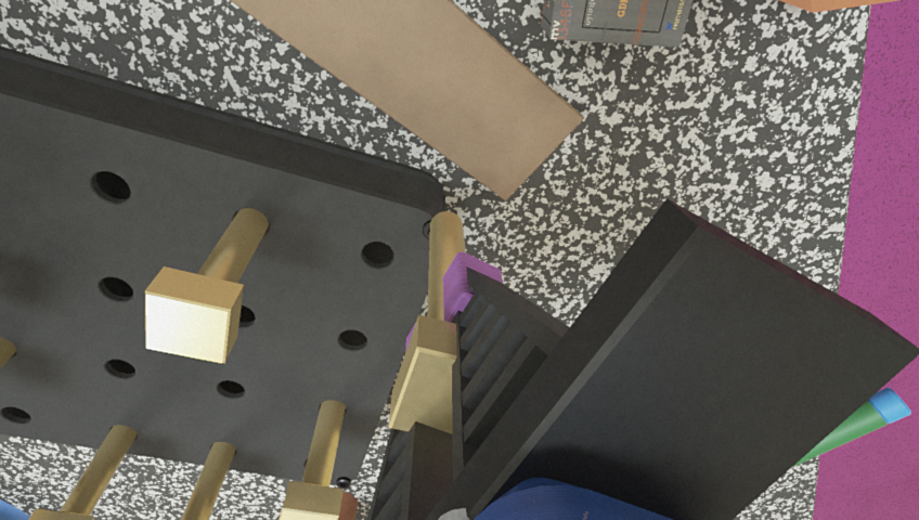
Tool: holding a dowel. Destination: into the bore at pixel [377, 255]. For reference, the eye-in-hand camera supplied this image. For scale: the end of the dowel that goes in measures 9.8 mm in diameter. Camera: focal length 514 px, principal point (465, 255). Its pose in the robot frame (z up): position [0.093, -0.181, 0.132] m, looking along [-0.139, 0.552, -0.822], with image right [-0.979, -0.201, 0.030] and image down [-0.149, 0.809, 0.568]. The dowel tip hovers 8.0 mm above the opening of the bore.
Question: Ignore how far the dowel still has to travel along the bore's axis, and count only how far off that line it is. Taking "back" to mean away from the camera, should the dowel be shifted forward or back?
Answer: back
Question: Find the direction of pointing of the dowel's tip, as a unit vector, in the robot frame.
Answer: [-0.01, 0.13, -0.99]
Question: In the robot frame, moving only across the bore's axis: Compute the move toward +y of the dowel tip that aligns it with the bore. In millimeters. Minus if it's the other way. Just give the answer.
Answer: +20
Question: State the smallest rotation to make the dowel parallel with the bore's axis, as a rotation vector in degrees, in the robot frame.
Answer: [-8, 0, 0]
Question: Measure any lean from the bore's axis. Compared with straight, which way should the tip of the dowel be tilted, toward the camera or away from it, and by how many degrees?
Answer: Toward the camera, 8°
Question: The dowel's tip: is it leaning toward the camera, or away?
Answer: away
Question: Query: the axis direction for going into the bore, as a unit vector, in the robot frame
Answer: [0.00, 0.00, -1.00]
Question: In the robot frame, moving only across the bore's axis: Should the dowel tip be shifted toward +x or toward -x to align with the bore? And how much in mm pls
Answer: +x, 19 mm
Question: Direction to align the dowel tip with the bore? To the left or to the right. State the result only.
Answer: Left
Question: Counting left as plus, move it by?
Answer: 20 mm
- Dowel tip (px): (446, 226)
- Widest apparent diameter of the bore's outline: 33 px
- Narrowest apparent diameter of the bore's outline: 26 px
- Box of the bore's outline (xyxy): [361, 242, 393, 268]
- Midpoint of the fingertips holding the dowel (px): (452, 306)
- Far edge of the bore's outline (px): (376, 268)
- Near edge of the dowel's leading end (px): (448, 211)
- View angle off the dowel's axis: 24 degrees
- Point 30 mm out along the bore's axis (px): (365, 316)
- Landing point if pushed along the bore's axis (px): (446, 213)
